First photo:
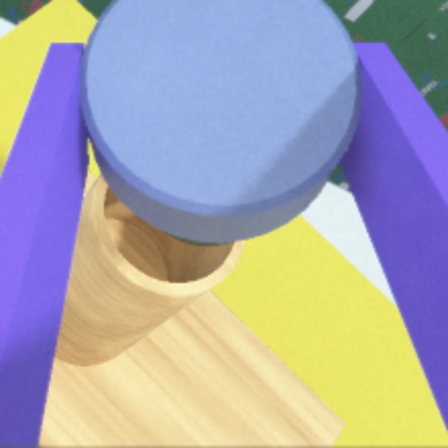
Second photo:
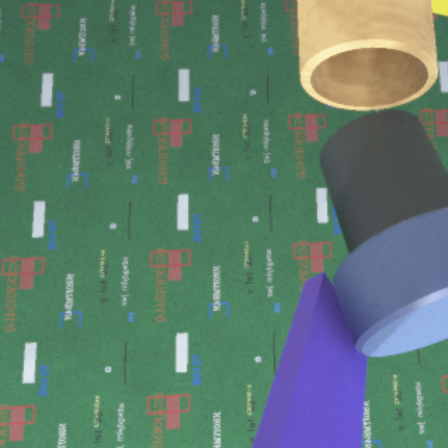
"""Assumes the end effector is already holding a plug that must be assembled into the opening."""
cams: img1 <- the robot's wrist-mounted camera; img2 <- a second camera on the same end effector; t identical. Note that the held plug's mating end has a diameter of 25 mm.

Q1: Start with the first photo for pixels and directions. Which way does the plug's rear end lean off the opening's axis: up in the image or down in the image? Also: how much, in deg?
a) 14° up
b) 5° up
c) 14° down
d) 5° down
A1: d
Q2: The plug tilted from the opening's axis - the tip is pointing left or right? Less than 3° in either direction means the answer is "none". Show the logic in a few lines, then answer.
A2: Tip at [206, 177]
30 mm back along its center line: [216, 108]
If it were straight, that would be at [285, 95]
The difference has a component of 66.3 px left
At about 6.81 px/mm, that's 66.3 / 6.81 = 9.7 mm
Its rear end leans asin(9.7 / 30) = 19° that way, so its tip points right
Final answer: Right
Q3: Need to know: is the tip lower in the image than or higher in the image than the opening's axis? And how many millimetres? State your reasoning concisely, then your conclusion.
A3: Tip at [206, 177], opening at [172, 213]
Gap along the axis ≈ 14.9 mm
Pushed straight in, it lands at [176, 208]
Its miss has a component of 5.5 px up in the image
Scale that way ≈ 5.19 px/mm
Offset = 5.5 / 5.19 = 1.1 mm
Final answer: Higher, 1.1 mm
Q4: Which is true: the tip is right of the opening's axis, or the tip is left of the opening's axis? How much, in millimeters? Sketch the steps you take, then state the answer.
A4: Tip at [206, 177], opening at [172, 213]
Gap along the axis ≈ 14.9 mm
Pushed straight in, it lands at [176, 208]
Its miss has a component of 4.5 px right
Scale that way ≈ 5.2 px/mm
Offset = 4.5 / 5.2 = 0.9 mm
Final answer: Right, 0.9 mm
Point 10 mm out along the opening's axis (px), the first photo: [191, 193]
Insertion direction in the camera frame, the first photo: [-0.33, 0.48, 0.81]
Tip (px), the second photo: [371, 146]
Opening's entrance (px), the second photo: [369, 80]
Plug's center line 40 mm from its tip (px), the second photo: [443, 315]
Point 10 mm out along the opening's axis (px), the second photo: [372, 122]
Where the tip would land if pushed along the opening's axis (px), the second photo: [367, 83]
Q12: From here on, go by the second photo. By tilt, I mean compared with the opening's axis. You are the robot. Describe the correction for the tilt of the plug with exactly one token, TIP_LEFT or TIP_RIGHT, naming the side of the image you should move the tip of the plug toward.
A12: TIP_RIGHT
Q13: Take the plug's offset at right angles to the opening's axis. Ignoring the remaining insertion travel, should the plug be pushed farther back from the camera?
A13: No.
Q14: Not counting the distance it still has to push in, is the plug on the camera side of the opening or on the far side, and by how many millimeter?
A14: On the far side, 1.3 mm.
